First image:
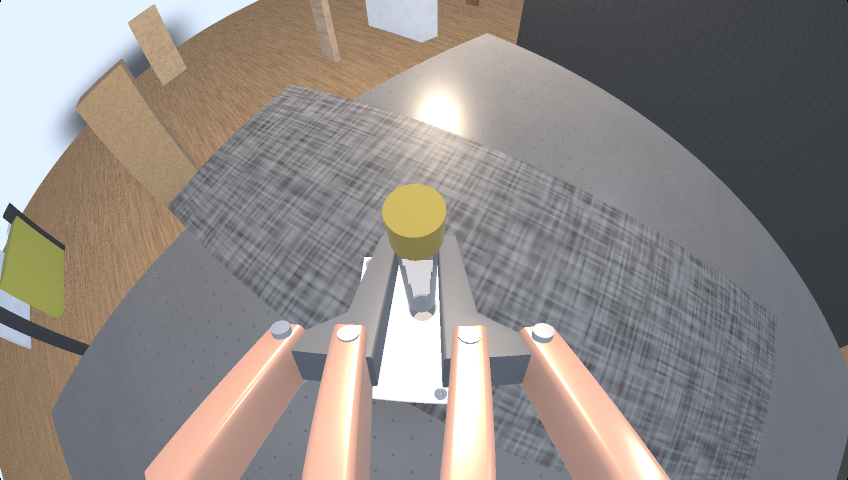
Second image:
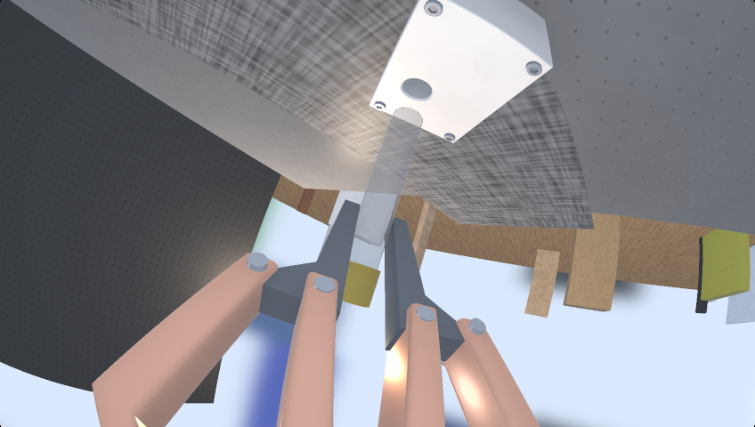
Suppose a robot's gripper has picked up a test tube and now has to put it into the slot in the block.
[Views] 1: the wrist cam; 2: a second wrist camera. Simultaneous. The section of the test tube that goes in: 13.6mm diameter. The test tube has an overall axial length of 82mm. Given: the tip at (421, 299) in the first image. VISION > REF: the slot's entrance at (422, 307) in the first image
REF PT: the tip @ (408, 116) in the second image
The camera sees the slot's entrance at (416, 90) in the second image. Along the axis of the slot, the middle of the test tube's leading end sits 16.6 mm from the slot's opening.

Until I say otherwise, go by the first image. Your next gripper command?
It's lined up and straight, so slide it straight in.
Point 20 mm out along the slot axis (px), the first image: (421, 297)
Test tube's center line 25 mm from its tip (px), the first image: (420, 283)
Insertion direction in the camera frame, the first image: [0.02, 0.46, 0.89]
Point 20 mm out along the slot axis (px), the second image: (406, 122)
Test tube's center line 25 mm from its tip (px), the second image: (393, 163)
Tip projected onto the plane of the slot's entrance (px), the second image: (417, 89)
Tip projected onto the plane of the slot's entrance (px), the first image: (422, 308)
